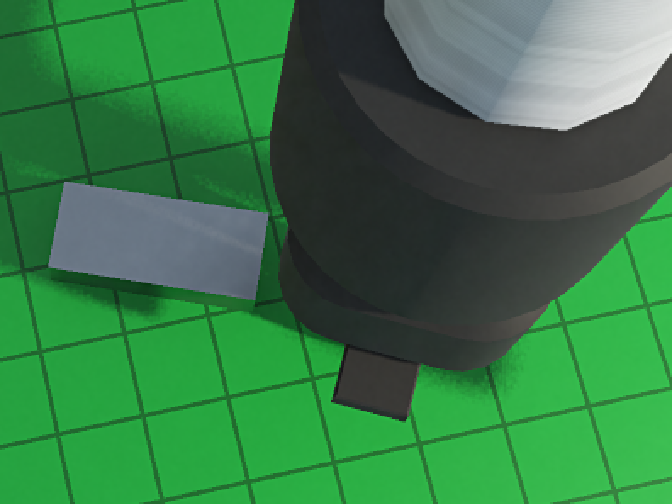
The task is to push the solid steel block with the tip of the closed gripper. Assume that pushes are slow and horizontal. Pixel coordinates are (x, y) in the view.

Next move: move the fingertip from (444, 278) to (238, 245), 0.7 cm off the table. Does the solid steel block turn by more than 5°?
No.
